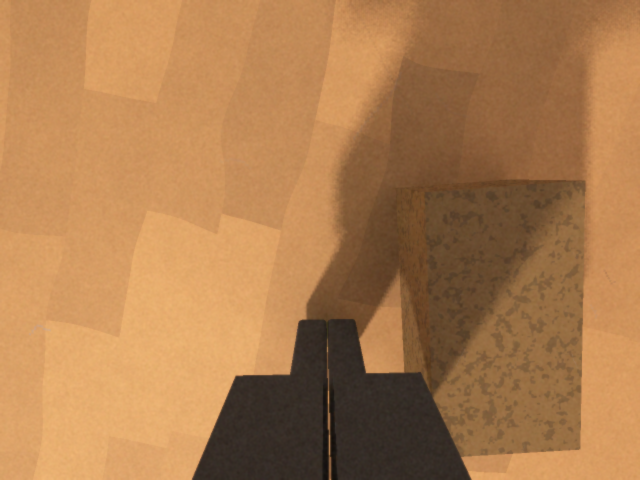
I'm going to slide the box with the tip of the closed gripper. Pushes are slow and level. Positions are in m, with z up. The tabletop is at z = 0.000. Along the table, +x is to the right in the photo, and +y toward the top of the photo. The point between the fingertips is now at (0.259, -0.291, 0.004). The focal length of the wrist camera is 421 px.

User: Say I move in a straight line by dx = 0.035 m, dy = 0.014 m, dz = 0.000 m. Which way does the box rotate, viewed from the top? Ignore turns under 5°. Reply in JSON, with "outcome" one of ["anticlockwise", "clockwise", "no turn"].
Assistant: {"outcome": "no turn"}

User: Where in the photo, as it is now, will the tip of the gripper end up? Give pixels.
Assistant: (435, 295)

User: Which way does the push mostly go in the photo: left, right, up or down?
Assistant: right

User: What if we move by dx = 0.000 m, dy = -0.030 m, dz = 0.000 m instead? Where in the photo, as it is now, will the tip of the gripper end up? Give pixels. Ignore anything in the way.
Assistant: (327, 421)

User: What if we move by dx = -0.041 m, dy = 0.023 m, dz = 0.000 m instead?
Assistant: (200, 267)
